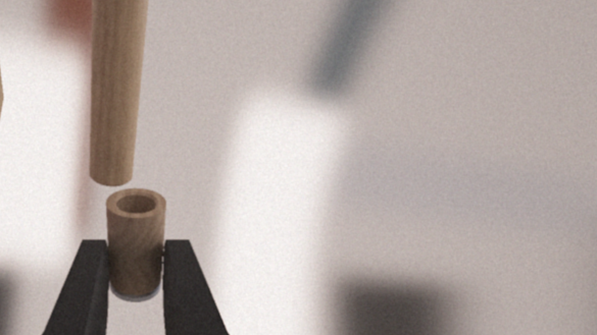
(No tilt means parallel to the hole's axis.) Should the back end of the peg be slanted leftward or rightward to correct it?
It should be slanted leftward.
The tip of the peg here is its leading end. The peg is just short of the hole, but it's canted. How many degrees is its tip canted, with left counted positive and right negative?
+5°
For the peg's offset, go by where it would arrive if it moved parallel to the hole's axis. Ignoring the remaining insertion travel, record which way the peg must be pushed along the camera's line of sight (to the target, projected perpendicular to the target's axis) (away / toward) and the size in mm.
Away, 15.0 mm
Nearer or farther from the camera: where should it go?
farther
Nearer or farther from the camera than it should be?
nearer
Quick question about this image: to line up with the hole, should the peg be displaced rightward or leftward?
It should be displaced rightward.
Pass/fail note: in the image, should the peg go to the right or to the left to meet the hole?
To the right
